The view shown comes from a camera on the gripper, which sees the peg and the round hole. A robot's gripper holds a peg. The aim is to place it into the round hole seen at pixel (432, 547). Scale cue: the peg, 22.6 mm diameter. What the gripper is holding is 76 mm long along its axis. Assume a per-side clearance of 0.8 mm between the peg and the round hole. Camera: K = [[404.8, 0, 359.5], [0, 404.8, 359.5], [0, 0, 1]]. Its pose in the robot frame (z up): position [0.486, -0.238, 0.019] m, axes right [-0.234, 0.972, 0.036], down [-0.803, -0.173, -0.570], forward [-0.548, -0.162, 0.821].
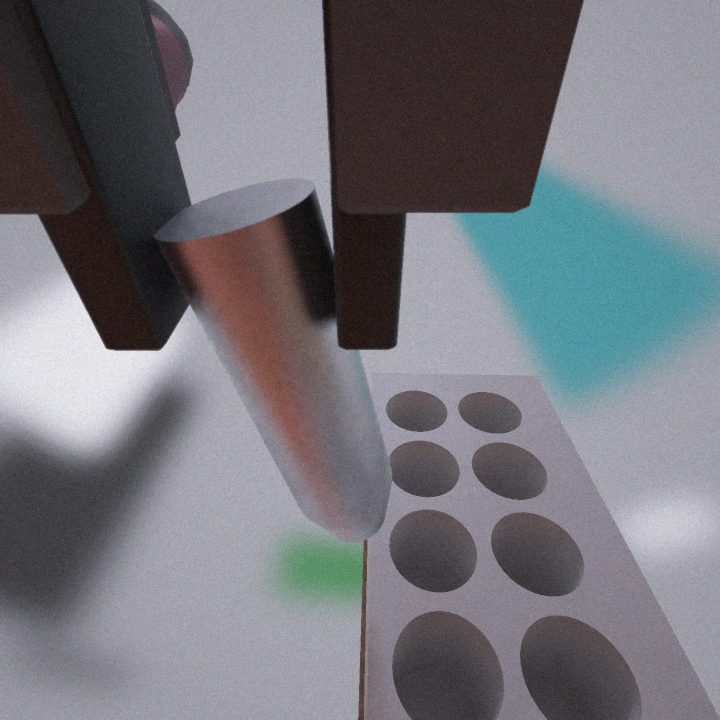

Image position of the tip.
(356, 513)
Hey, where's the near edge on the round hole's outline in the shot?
(432, 591)
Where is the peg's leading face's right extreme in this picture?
(385, 514)
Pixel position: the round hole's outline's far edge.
(432, 509)
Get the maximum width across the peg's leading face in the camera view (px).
60 px
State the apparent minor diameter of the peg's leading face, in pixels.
52 px
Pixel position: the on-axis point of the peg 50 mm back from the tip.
(294, 356)
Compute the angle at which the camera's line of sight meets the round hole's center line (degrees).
32°
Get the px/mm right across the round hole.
3.7
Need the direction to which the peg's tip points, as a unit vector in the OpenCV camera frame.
[0.21, 0.78, 0.59]
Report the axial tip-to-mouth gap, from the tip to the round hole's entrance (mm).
18.0 mm
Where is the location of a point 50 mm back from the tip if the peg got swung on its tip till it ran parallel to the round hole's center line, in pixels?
(354, 344)
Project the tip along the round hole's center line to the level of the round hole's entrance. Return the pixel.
(357, 553)
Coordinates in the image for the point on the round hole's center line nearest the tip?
(439, 507)
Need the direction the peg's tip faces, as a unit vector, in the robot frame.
[-1.00, -0.02, 0.05]
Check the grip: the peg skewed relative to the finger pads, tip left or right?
Right
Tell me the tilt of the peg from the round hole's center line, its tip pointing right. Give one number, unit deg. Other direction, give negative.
12
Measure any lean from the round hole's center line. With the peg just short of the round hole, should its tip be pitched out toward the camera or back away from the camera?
Out toward the camera
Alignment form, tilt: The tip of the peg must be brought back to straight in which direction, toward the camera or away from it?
The tip must be brought back 4° toward the camera.
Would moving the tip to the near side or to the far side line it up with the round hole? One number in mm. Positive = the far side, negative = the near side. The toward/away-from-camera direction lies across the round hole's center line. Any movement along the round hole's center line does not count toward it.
4.8
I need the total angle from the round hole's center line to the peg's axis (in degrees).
12°
